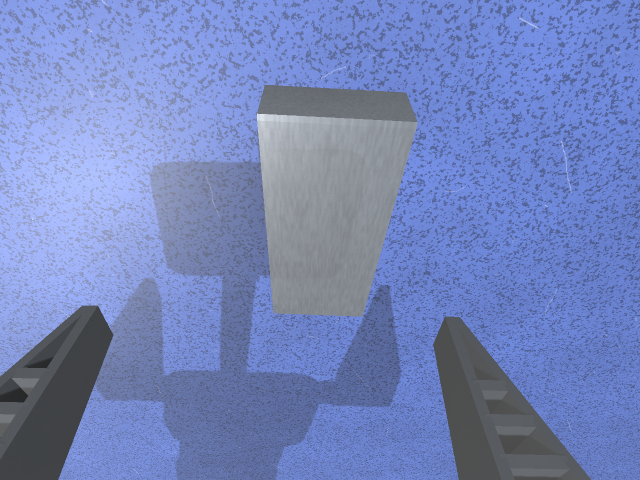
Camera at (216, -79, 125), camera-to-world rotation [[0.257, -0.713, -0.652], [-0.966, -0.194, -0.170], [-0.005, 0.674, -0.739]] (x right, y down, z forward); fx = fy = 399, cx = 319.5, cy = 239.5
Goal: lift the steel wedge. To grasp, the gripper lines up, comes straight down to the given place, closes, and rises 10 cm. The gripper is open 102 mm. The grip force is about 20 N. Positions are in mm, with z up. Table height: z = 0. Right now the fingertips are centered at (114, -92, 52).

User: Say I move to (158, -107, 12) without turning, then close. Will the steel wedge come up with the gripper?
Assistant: Yes

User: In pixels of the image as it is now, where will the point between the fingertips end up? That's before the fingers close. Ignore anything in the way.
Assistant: (358, 150)
